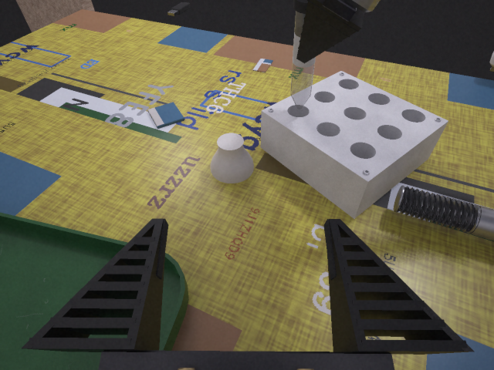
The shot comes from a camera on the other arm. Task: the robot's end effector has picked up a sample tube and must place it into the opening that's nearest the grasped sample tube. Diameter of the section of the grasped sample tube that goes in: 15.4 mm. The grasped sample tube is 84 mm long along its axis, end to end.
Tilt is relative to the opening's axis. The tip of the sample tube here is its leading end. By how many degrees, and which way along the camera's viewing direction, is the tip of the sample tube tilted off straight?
7° away from the camera
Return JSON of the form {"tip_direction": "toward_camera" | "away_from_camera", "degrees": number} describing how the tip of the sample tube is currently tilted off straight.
{"tip_direction": "away_from_camera", "degrees": 7}
